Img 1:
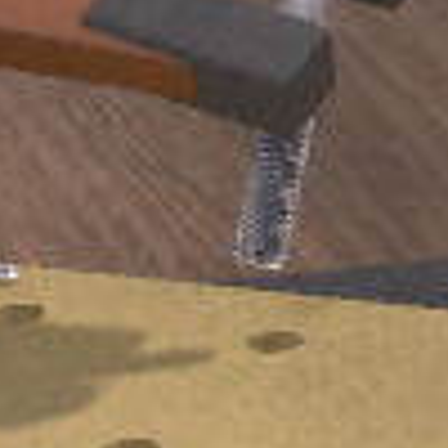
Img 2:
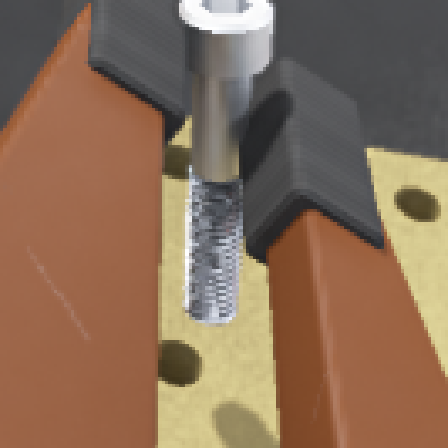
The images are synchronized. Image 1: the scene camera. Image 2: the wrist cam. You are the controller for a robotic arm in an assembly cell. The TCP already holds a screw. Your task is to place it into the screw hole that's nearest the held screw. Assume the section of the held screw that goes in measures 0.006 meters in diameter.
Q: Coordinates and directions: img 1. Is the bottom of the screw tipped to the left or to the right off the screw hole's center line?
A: left
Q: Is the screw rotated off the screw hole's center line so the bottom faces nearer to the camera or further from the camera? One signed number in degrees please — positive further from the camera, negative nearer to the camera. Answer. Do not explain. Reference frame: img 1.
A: -4.8
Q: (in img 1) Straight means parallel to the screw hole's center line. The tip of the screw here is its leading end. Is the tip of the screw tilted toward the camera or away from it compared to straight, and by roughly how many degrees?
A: Toward the camera, 4.8°
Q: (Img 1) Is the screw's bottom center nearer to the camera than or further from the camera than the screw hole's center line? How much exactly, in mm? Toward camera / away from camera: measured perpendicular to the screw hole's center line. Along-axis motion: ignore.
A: 1 mm nearer
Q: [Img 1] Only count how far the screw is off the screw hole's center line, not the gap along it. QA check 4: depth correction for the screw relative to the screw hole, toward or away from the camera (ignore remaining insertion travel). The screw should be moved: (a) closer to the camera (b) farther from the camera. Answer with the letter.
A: b
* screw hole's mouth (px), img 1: (273, 342)
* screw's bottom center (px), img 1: (258, 260)
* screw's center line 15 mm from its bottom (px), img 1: (284, 128)
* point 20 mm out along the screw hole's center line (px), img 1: (259, 170)
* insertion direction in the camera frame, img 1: [0.10, 0.94, 0.34]
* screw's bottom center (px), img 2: (210, 309)
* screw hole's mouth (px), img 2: (176, 362)
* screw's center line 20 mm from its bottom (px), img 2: (218, 157)
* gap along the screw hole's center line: 10 mm
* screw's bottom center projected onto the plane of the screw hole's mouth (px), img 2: (188, 365)
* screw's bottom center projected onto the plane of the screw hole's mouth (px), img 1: (266, 346)
